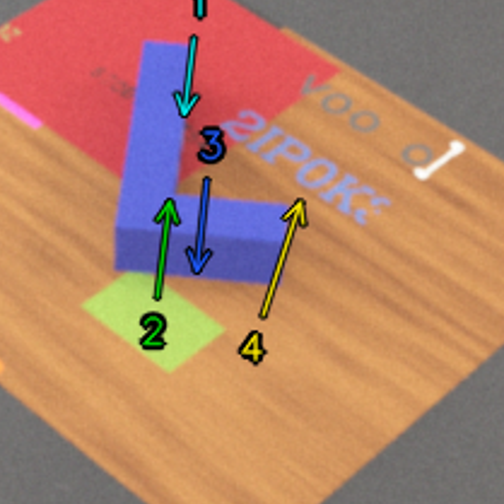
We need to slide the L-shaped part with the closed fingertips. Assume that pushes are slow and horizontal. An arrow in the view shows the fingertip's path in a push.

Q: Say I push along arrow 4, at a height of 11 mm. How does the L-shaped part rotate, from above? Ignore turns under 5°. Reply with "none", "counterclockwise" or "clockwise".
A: counterclockwise
